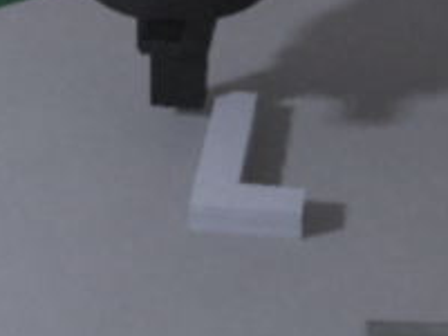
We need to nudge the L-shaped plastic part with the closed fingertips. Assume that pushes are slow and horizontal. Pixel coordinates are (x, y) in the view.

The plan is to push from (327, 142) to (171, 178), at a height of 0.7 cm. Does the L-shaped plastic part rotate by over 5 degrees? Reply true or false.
true
